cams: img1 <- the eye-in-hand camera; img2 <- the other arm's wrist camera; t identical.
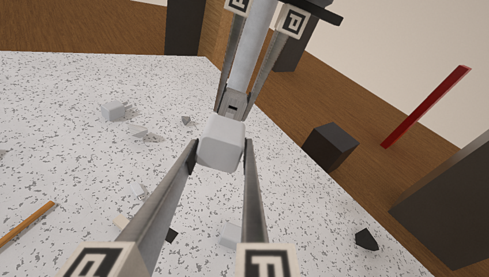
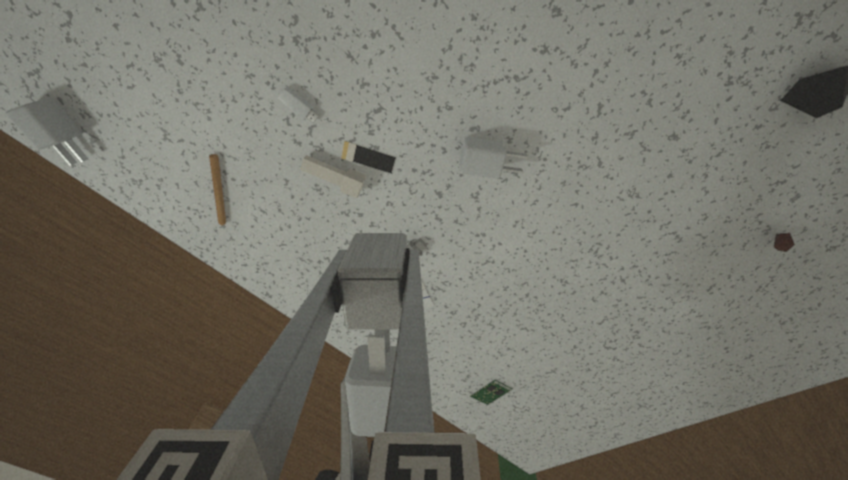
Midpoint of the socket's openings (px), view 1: (230, 114)
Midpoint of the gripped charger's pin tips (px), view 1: (227, 120)
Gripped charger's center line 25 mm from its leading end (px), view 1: (223, 135)
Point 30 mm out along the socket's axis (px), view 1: (227, 131)
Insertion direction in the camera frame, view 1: [0.03, -0.51, 0.86]
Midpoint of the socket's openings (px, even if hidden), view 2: (379, 304)
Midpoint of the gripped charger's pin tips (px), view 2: (378, 325)
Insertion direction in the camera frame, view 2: [-0.01, -0.90, -0.44]
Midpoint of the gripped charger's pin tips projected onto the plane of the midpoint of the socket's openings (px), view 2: (376, 303)
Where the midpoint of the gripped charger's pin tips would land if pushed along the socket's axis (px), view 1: (228, 115)
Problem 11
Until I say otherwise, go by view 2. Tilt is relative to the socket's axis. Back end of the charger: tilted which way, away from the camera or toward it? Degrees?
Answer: Toward the camera, 2°
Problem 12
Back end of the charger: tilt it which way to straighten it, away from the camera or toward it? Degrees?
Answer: Away from the camera, 2°
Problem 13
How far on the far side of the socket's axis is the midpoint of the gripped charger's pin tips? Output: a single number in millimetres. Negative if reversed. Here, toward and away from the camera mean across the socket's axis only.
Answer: 1
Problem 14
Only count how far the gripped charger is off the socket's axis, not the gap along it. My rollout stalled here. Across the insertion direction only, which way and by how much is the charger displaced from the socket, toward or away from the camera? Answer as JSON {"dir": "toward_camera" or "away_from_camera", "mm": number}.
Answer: {"dir": "away_from_camera", "mm": 1}
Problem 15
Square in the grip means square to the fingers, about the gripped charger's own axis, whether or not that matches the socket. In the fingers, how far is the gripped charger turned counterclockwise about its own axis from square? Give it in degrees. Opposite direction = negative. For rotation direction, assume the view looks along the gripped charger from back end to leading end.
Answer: -20
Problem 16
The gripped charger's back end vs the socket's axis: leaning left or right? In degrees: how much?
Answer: Left, 1°
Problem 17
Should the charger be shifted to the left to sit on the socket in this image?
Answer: No
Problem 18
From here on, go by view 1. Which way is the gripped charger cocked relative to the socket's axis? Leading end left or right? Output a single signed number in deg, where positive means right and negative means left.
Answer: 1
